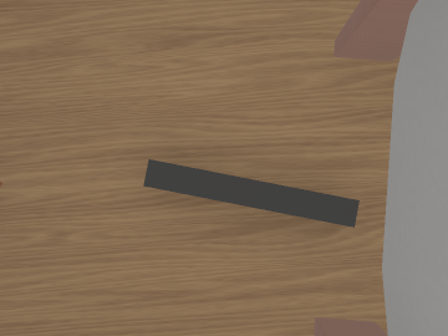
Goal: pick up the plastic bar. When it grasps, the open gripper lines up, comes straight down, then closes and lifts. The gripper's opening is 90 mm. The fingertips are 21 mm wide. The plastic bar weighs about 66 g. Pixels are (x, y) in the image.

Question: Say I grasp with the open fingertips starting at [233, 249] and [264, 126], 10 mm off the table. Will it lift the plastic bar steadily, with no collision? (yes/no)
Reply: yes
